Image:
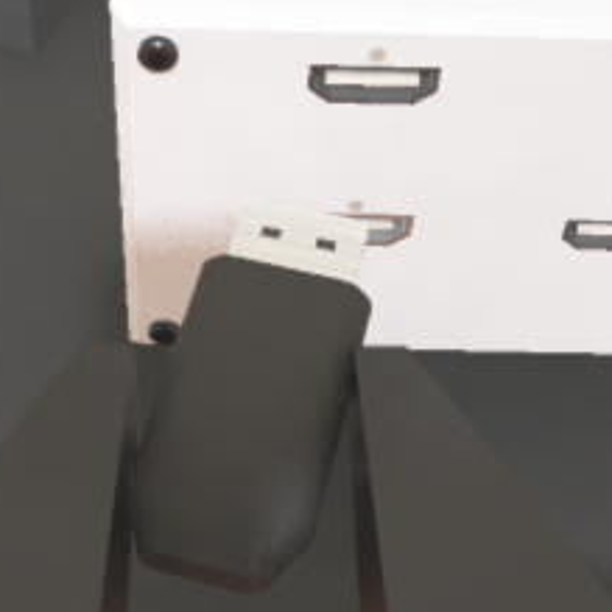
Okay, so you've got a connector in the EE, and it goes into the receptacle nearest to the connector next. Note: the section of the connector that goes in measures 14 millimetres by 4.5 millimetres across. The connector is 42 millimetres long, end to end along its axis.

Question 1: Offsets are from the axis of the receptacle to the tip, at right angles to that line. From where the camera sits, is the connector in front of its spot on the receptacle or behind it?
behind

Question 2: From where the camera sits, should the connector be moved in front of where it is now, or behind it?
in front

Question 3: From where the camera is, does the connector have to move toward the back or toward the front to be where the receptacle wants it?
front

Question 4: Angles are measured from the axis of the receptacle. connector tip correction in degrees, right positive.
-16

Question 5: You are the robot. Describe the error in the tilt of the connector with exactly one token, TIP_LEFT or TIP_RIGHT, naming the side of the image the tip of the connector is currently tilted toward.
TIP_RIGHT

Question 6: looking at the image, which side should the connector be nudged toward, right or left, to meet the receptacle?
right

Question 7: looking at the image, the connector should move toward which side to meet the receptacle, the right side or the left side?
the right side

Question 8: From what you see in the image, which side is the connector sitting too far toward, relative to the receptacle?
The left

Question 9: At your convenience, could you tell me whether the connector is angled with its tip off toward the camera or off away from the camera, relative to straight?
Toward

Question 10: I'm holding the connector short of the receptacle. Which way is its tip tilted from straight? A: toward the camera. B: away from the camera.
A

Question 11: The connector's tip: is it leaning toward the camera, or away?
toward
